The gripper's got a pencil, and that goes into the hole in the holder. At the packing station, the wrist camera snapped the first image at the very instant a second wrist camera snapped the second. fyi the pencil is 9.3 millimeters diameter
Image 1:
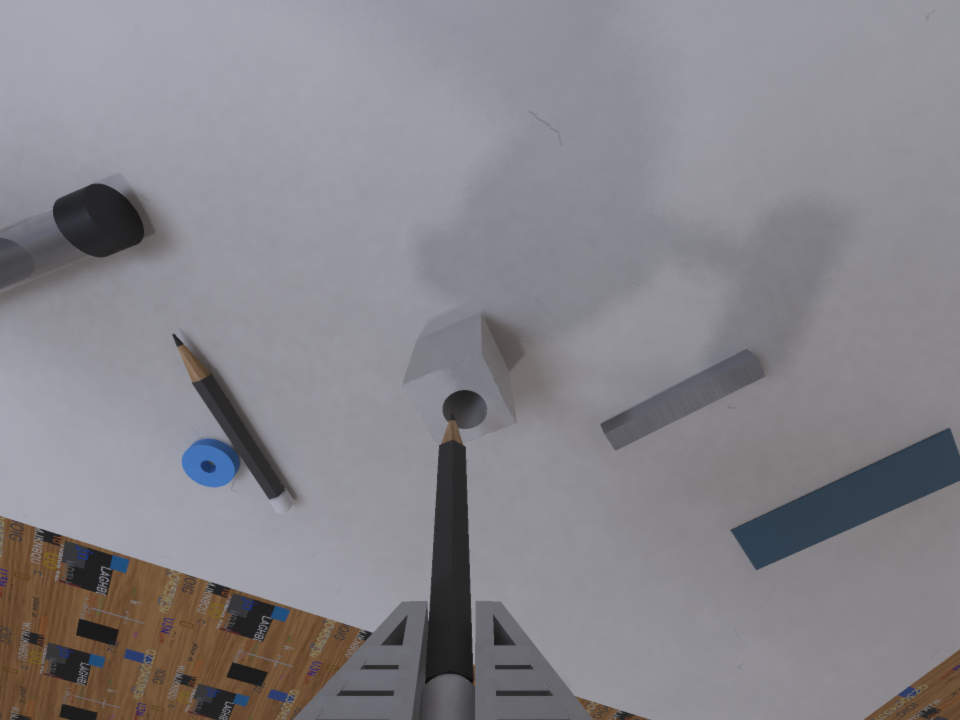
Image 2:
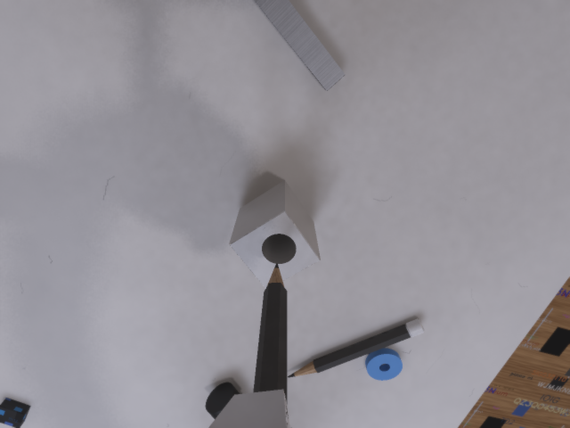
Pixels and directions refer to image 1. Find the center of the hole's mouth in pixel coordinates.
(464, 409)
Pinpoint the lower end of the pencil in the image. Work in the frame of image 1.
(452, 415)
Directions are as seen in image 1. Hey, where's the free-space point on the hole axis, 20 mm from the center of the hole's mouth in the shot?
(463, 441)
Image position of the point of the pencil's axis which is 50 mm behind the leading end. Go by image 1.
(451, 519)
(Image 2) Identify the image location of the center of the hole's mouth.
(279, 249)
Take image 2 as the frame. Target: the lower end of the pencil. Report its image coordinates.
(276, 264)
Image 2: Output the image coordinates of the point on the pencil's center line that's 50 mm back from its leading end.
(272, 340)
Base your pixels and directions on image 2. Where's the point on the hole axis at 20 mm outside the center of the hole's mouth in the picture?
(278, 272)
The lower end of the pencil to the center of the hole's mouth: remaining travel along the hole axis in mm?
6.4 mm
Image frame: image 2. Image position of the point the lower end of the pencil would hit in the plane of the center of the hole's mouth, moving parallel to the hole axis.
(277, 257)
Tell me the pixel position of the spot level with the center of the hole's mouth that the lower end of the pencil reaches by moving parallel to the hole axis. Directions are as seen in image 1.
(453, 406)
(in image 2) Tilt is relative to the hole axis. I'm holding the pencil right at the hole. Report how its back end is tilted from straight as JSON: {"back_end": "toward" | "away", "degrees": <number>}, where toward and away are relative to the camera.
{"back_end": "toward", "degrees": 2}
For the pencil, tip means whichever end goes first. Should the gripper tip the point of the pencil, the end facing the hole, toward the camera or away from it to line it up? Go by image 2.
Toward the camera
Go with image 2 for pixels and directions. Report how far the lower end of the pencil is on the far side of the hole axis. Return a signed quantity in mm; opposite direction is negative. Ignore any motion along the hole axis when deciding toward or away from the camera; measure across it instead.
4.4
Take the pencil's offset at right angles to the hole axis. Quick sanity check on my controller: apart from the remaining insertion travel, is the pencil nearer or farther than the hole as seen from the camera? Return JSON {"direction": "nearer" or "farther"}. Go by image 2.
{"direction": "farther"}
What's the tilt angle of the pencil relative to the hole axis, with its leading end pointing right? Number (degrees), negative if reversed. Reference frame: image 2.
0
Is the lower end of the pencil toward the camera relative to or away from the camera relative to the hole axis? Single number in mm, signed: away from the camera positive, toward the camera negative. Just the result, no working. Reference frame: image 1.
-1.3
